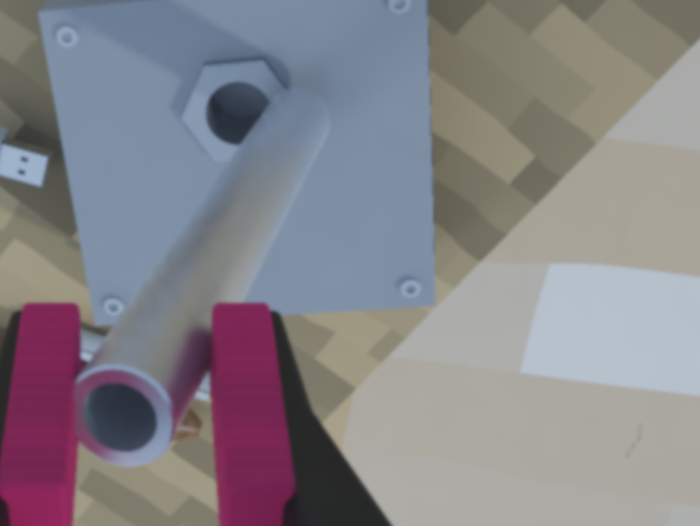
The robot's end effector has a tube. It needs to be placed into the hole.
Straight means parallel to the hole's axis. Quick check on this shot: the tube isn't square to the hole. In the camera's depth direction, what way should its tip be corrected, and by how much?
Toward the camera, 4°

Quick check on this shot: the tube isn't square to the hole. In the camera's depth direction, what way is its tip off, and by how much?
Away from the camera, 4°

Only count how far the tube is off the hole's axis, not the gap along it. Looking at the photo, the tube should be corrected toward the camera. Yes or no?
No

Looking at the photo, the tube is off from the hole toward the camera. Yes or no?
Yes

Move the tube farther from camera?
Yes

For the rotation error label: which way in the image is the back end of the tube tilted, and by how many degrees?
Left, 8°

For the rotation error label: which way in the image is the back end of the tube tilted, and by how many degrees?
Left, 8°

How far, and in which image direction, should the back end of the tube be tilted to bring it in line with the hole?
8° to the right

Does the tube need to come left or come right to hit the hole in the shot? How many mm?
Left, 12.4 mm

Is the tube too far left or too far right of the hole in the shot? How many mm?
Right, 12.4 mm

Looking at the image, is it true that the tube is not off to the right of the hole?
No
